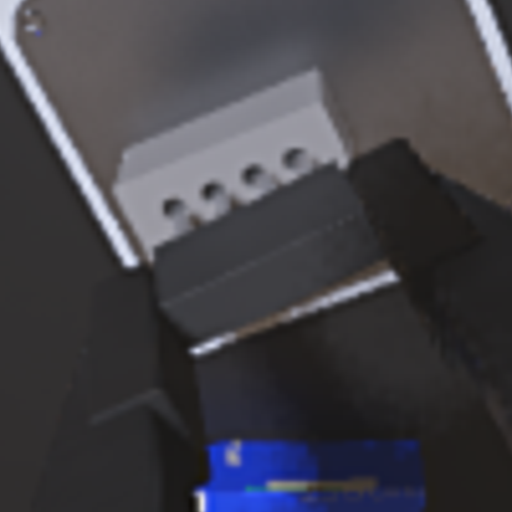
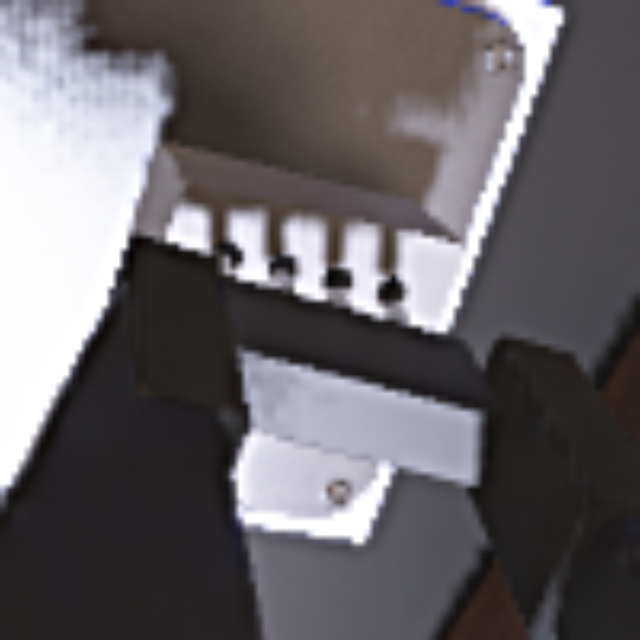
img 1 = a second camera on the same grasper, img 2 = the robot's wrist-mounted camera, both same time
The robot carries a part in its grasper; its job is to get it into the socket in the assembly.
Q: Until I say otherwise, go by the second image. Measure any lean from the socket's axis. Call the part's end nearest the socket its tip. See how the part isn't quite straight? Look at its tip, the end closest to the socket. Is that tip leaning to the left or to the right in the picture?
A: Right

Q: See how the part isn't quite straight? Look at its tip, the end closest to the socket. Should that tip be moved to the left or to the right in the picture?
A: Left

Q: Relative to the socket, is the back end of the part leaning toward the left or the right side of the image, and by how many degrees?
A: Toward the left side, 10 degrees

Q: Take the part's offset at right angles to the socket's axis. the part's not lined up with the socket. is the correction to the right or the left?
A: to the right

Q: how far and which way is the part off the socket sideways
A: 2.0 mm left

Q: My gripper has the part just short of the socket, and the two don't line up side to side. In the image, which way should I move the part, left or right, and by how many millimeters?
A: Right, 2.0 mm
